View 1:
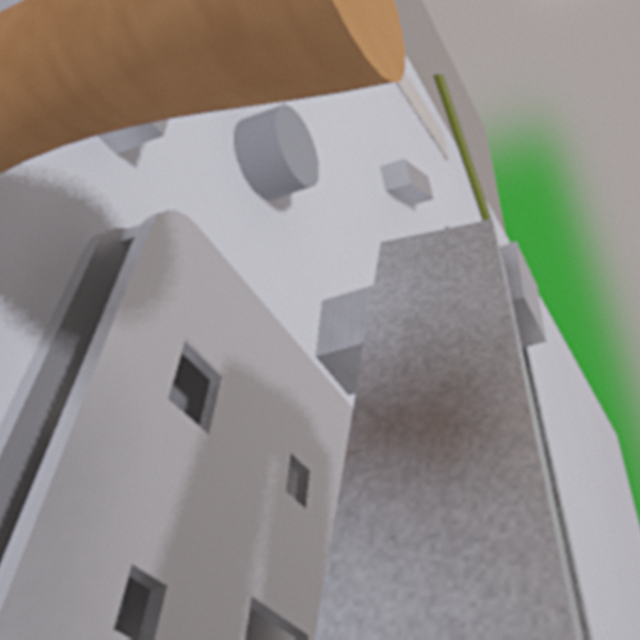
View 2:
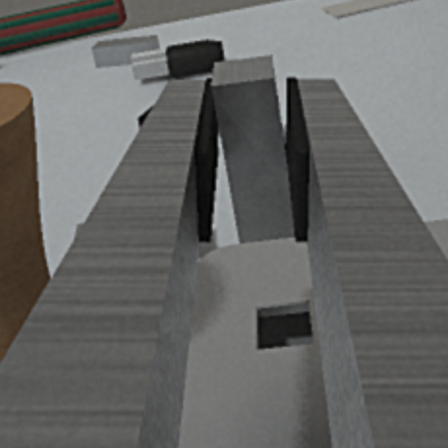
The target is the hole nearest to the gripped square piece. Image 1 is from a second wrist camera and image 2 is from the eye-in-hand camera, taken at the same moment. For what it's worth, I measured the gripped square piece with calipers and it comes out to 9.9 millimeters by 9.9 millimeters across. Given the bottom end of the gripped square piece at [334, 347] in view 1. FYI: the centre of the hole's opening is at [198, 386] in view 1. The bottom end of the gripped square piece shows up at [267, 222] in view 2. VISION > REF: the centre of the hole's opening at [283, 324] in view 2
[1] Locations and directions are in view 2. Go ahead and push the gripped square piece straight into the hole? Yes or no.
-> Yes. It's lined up and straight, so guide it straight in.

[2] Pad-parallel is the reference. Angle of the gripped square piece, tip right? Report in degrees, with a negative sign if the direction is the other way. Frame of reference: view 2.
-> 8
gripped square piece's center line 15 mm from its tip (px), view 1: [432, 319]
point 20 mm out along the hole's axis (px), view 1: [319, 352]
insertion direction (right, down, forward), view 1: [-0.93, 0.30, 0.20]
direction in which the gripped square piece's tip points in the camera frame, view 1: [-0.93, 0.30, 0.20]
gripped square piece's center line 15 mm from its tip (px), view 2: [255, 147]
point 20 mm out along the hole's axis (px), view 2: [269, 234]
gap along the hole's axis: 2.2 cm
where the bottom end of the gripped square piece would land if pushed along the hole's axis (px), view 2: [283, 324]
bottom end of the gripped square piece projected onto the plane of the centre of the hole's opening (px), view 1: [198, 386]
